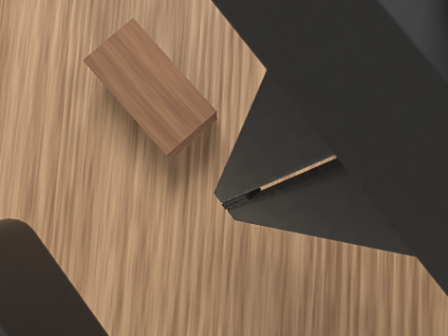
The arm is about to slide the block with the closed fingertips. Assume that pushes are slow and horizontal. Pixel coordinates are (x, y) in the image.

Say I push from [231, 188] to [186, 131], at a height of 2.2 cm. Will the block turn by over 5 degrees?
No.
